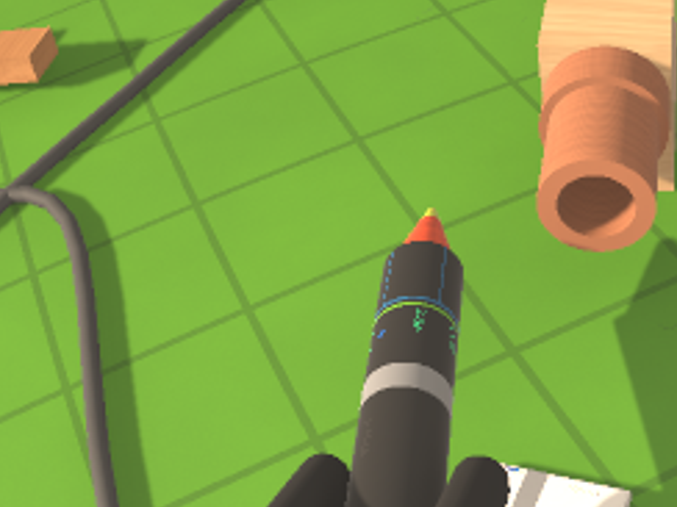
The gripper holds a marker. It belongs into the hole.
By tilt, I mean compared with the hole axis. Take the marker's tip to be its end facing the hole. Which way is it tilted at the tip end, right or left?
left

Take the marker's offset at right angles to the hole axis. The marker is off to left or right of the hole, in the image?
Left

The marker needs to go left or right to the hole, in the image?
Right

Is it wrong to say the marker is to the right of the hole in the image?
Yes

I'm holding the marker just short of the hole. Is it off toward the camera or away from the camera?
It's off away from the camera.

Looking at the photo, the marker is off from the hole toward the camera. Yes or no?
No

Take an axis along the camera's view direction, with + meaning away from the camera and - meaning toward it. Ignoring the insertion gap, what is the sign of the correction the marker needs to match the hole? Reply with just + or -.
-

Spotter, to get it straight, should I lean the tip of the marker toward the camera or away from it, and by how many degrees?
Toward the camera, 6.0°

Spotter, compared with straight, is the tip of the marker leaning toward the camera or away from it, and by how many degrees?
Away from the camera, 6.0°

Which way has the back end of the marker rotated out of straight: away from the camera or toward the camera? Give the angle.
Toward the camera, 6.0°
